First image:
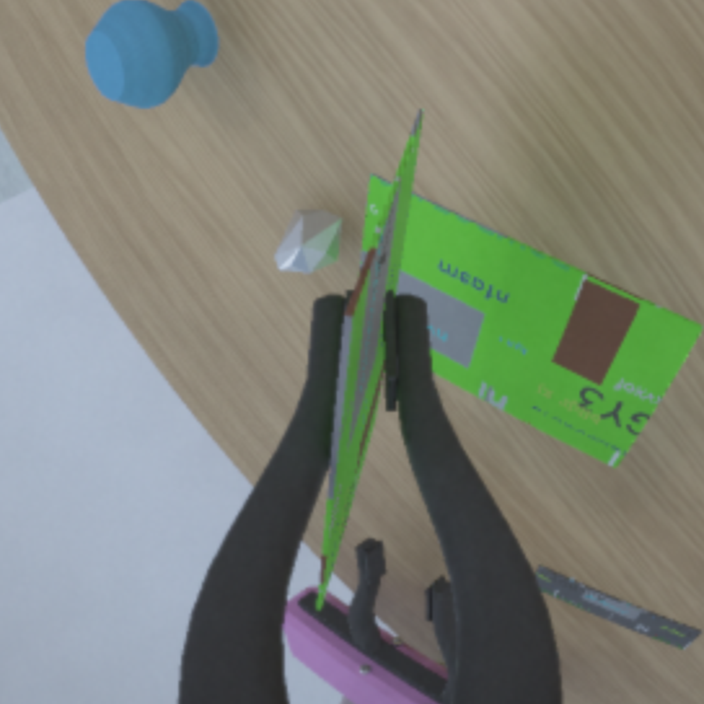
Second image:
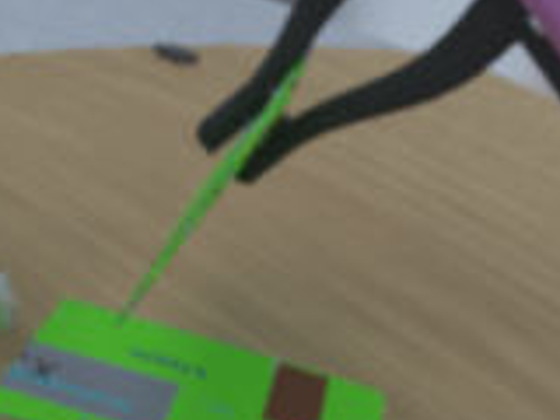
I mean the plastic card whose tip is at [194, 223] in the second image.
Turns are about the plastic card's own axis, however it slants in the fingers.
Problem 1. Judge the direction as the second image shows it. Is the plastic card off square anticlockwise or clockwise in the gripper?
anticlockwise
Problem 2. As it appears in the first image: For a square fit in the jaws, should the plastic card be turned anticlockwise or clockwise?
anticlockwise
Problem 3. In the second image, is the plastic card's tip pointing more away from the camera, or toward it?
toward
